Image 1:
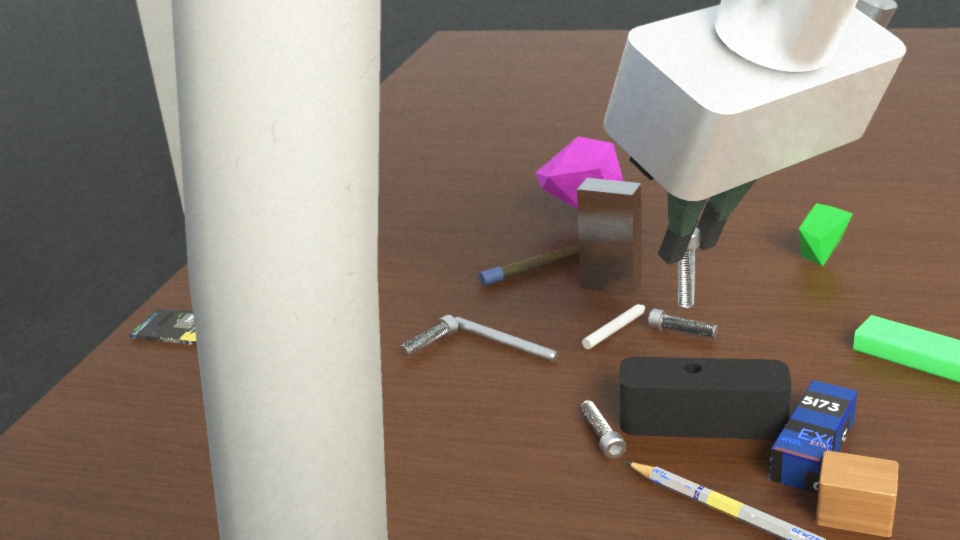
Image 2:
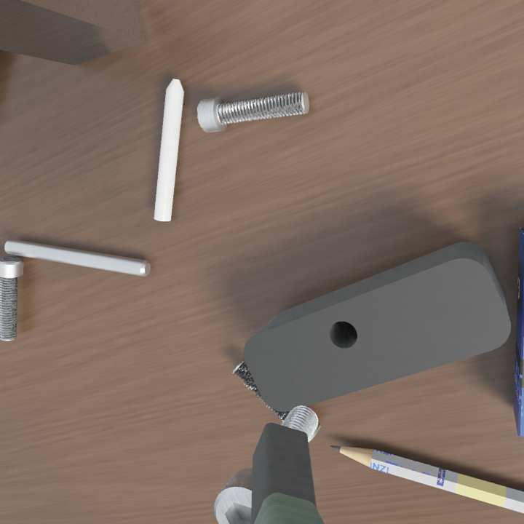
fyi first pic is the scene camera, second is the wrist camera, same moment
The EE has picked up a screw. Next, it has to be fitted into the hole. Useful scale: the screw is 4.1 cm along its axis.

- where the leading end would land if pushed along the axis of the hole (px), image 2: (341, 359)
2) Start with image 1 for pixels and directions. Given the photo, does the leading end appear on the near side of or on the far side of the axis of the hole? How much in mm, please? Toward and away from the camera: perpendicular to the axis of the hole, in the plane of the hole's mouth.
7.6 mm to the near side
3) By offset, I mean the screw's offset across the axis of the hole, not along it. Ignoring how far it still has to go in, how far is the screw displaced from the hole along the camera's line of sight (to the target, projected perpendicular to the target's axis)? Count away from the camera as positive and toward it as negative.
-7.6 mm
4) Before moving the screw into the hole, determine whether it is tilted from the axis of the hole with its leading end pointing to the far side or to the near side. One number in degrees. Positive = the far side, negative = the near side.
0.0
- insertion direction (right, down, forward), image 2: [0.36, -0.19, 0.91]
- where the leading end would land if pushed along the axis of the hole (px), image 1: (684, 376)
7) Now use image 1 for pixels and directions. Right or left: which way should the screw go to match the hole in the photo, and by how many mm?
Right, 4.1 mm
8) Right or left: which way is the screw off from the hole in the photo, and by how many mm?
Left, 4.1 mm
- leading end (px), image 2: (304, 418)
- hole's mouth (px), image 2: (343, 334)
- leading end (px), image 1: (686, 304)
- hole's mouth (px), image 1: (693, 368)
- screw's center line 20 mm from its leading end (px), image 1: (686, 268)
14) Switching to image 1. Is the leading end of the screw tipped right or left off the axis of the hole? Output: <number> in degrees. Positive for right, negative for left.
0.0
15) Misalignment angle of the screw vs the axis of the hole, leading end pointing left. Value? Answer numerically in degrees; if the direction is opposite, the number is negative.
0.0
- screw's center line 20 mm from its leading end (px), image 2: (278, 460)
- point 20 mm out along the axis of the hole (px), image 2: (328, 356)
